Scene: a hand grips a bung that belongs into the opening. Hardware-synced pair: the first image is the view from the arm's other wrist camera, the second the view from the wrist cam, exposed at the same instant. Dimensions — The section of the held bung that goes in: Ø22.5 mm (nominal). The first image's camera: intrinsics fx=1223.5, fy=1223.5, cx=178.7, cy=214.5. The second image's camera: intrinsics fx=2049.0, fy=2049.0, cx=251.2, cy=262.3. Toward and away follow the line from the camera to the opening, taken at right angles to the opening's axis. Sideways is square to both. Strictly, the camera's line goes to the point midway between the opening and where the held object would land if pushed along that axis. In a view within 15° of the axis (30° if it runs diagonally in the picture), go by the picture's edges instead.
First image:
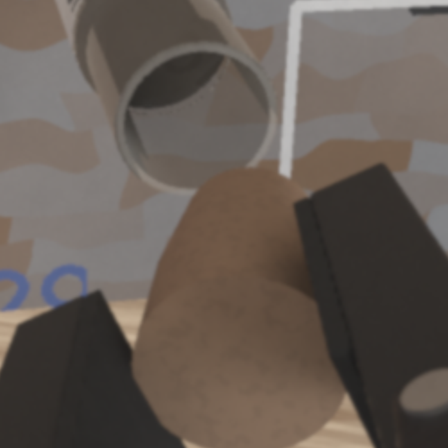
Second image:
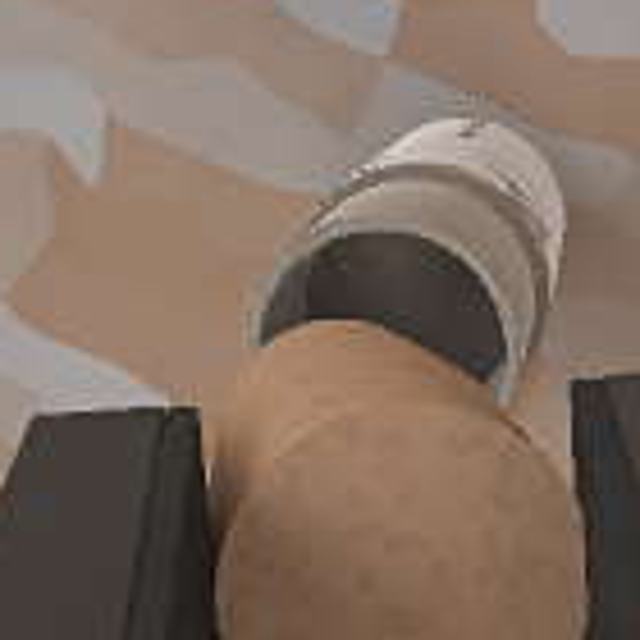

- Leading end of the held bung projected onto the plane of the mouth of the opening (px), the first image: (197, 123)
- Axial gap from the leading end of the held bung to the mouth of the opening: 34.3 mm
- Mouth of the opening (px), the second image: (381, 353)
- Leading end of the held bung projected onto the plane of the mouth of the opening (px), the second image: (382, 352)

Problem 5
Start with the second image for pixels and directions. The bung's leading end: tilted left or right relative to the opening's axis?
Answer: Left
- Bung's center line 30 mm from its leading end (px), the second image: (400, 575)
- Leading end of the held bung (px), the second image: (335, 429)
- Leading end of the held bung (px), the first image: (250, 227)
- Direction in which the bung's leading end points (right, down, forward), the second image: [-0.10, -0.23, 0.97]
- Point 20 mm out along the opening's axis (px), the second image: (355, 395)
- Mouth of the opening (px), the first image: (197, 121)

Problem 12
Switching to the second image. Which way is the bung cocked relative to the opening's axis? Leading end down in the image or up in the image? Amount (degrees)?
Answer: Up, 6 degrees

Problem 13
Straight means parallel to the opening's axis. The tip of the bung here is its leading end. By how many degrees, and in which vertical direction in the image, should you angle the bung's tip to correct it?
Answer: 6° down
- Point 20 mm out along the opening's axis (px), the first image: (226, 178)
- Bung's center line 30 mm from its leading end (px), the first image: (241, 358)
